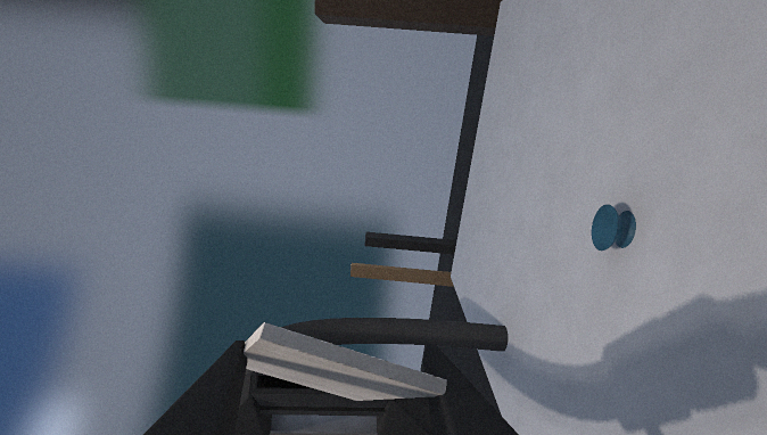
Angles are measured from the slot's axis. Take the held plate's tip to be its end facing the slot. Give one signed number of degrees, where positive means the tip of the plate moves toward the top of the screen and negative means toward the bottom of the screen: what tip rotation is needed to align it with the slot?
-9

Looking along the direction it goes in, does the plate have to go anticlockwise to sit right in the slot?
Yes

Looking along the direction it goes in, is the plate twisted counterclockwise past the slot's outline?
No.

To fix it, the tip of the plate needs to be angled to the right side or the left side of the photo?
It needs to be angled to the right side.

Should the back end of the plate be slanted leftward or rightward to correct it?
It should be slanted leftward.

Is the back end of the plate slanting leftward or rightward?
It slants rightward.

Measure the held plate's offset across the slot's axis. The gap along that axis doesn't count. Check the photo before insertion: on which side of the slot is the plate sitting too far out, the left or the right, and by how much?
The left, 8.0 mm

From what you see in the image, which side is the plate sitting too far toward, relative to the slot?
The left

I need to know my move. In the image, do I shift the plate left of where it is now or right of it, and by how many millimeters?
Right of it, 8.0 mm

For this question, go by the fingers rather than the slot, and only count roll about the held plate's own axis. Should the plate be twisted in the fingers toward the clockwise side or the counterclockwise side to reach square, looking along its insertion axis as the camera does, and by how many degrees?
the counterclockwise side, 13 degrees

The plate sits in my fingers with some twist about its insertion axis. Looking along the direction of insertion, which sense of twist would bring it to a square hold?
Counterclockwise
